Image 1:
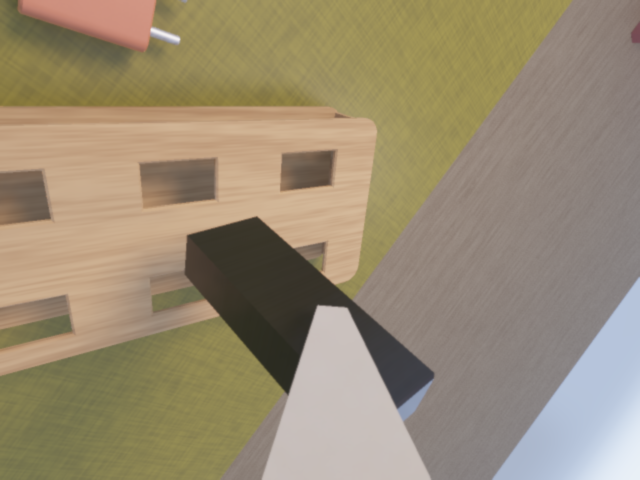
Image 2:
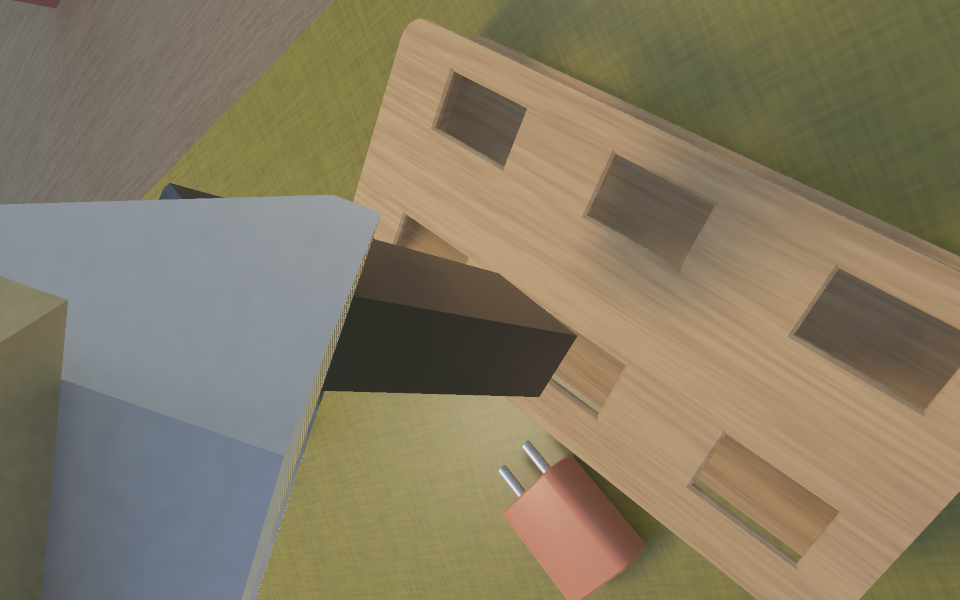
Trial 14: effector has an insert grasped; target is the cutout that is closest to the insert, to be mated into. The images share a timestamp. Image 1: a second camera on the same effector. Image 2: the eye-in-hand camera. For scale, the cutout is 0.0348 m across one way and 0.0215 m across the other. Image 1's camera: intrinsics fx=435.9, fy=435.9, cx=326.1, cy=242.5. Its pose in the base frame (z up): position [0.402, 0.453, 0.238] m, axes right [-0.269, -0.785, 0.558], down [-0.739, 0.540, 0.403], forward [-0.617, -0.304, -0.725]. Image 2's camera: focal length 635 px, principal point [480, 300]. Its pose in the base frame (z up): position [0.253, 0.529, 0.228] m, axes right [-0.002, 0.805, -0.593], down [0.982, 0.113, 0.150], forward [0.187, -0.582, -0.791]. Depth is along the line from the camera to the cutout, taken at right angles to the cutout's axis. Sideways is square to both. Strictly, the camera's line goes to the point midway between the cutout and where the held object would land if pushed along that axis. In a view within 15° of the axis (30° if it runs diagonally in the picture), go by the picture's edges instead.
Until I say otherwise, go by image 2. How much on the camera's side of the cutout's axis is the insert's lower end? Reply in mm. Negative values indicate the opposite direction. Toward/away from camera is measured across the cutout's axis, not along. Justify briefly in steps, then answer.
Image 2: tip at [520, 333], cutout at [568, 361]
Image 1: tip at [220, 243], cutout at [180, 183]
Let g be the gap along the axis, d the offset away from image 2's camera, and s the offset downward in image 2
s ≈ -14.2 mm
In image 2 it looks 9.1 mm out along the axis: 0.53 g + 0.85 d + 0.05 s = 9.1
In image 1 it looks 6.5 mm across the axis (down is positive): -0.97 d + 0.23 s = 6.5
Solving: g = 34.7 mm, d = -10.1 mm
So: +10.1
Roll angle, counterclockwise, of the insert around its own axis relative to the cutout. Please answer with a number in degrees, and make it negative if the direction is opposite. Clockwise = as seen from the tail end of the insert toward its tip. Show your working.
Across its tip, its midline runs from [504, 359] to [536, 306]
Matched to the cutout, that would run from [504, 359] to [536, 306]
So it's rolled about 0°
So: 0
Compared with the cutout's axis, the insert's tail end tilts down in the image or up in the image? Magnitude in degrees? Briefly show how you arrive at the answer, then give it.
Tip at [520, 333]
50 mm back along its center line: [396, 312]
If it were straight, that would be at [402, 374]
The difference has a component of 59.2 px up in the image
At about 4.29 px/mm, that's 59.2 / 4.29 = 13.8 mm
Its tail end leans asin(13.8 / 50) = 16° that way, so its tip points down in the image
So: Up, 16°
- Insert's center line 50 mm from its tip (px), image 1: [292, 315]
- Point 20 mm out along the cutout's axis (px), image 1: [195, 197]
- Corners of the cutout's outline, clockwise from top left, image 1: [139, 164], [216, 158], [216, 201], [143, 210]
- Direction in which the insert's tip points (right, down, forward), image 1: [-0.67, -0.55, 0.50]
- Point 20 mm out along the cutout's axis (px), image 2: [538, 376]
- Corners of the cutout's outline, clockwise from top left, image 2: [542, 308], [624, 365], [596, 416], [519, 358]
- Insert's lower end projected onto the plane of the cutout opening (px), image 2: [575, 313]
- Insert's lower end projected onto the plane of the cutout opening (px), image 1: [193, 214]
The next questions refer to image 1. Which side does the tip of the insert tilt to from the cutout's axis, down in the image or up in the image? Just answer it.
Up
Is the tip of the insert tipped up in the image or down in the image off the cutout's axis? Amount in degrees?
Up, 14°
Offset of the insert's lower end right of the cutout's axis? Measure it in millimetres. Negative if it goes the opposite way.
+3.6
